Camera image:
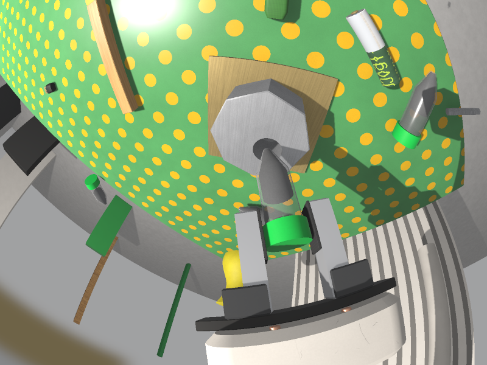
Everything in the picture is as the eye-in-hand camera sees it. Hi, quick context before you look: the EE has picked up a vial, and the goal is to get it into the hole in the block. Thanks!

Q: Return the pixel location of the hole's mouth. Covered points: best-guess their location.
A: (267, 150)
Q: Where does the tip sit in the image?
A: (266, 150)
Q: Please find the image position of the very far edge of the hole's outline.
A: (265, 161)
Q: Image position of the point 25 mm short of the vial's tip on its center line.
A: (273, 177)
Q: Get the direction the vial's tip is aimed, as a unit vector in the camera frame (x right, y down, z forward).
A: [-0.12, -0.84, 0.53]
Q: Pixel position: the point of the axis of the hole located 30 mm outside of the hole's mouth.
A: (263, 174)
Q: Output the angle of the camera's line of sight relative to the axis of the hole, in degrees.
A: 35.9
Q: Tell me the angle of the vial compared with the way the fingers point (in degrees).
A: 0.0
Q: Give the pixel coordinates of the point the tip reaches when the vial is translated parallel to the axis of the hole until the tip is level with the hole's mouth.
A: (268, 143)
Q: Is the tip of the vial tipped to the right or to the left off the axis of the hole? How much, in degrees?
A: 18.0° left
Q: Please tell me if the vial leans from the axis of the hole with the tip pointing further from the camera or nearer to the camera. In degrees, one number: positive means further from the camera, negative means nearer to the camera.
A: -11.9
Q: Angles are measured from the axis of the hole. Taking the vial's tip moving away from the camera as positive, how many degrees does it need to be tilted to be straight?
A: 11.9°
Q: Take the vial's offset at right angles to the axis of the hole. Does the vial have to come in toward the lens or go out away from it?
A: out
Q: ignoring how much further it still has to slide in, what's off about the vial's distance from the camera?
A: it's too close
